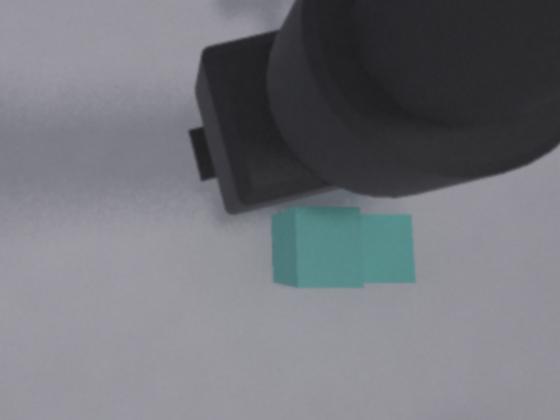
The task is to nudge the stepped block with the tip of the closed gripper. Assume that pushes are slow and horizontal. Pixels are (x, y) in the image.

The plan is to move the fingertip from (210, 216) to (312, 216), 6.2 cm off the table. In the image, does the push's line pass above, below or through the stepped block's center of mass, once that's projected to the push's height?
Above it

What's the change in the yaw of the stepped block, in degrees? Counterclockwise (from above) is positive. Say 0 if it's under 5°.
-13
